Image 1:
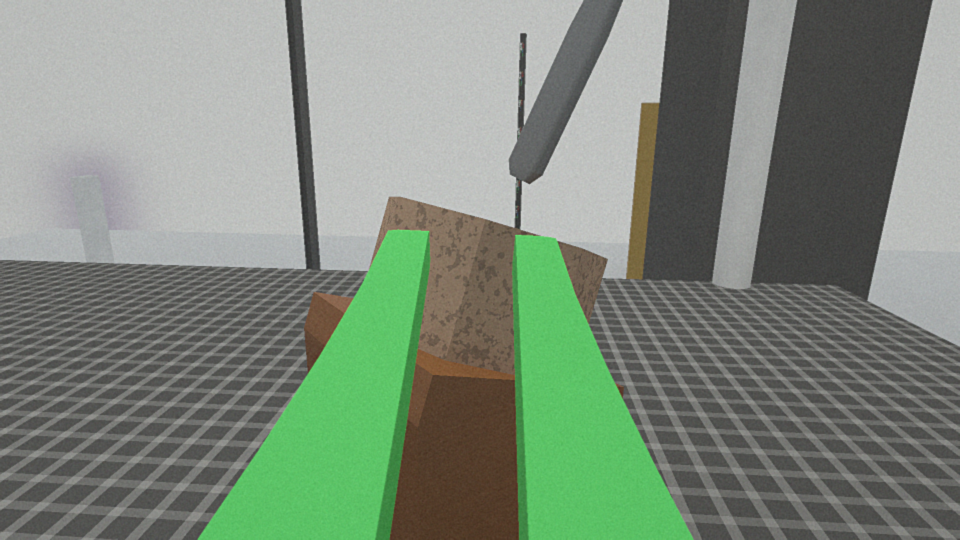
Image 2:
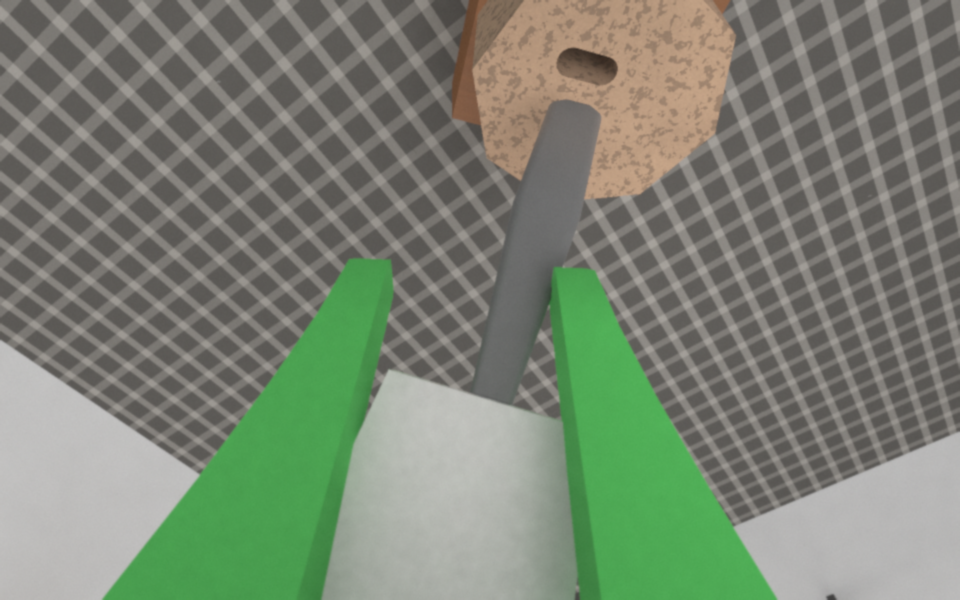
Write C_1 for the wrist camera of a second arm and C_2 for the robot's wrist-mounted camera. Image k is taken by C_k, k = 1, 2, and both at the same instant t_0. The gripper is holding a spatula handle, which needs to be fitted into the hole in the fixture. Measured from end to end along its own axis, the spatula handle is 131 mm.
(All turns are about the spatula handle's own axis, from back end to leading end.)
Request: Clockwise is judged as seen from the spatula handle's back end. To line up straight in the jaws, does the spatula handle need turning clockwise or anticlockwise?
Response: Anticlockwise

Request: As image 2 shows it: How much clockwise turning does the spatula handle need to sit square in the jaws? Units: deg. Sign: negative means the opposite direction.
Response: -6
